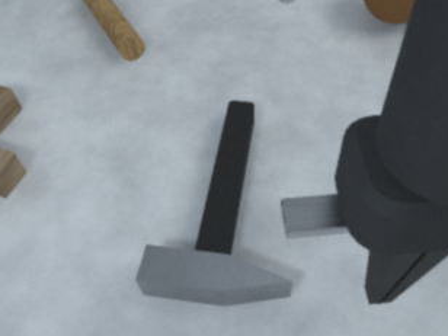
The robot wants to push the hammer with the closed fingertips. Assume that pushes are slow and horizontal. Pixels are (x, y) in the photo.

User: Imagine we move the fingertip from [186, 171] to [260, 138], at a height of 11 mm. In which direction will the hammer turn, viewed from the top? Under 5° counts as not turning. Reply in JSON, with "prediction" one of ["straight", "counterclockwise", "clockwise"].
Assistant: {"prediction": "clockwise"}
